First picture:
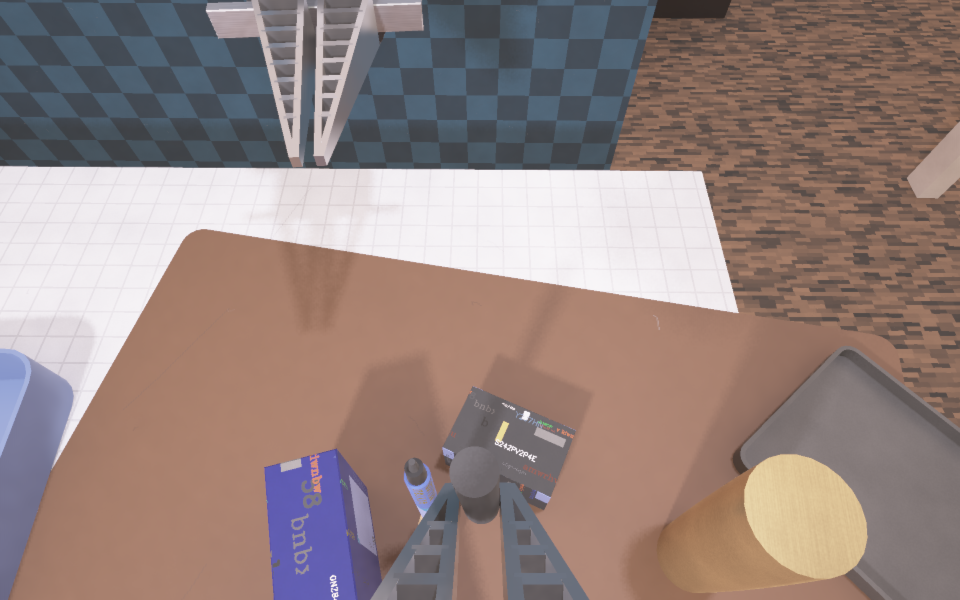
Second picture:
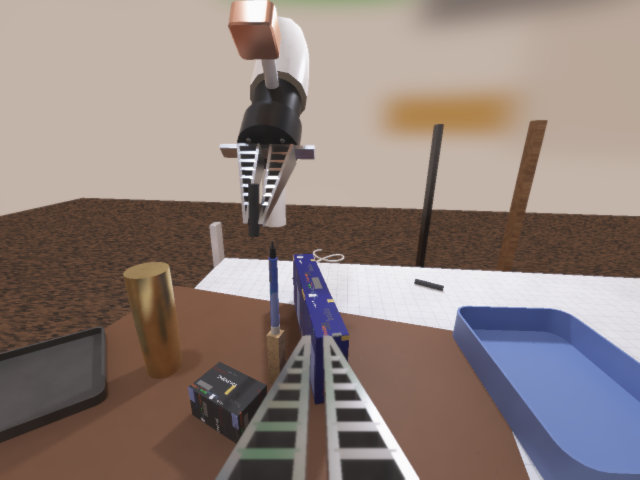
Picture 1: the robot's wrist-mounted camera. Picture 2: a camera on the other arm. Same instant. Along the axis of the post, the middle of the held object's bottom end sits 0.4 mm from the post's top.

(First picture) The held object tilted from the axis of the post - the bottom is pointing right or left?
right
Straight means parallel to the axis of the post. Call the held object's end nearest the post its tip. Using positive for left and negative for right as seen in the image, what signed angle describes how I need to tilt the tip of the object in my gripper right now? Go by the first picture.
2°
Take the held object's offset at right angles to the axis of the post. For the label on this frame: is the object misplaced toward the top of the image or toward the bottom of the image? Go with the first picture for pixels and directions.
Bottom
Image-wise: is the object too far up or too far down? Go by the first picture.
Too far down
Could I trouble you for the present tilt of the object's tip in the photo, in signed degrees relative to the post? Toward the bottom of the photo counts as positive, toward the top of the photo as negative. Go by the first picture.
-3°
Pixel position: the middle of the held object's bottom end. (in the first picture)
[481, 504]
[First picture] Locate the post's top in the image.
[411, 461]
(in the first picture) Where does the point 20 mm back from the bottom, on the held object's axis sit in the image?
[478, 493]
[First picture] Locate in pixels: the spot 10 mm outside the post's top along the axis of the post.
[407, 451]
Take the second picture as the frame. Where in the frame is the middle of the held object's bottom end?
[254, 235]
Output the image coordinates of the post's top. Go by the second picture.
[272, 241]
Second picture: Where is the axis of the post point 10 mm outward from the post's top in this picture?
[271, 230]
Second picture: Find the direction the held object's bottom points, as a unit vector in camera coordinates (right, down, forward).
[-0.05, 0.96, 0.27]
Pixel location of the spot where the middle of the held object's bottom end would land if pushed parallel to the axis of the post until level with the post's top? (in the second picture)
[254, 236]
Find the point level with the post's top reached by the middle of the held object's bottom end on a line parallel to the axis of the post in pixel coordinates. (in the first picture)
[481, 505]
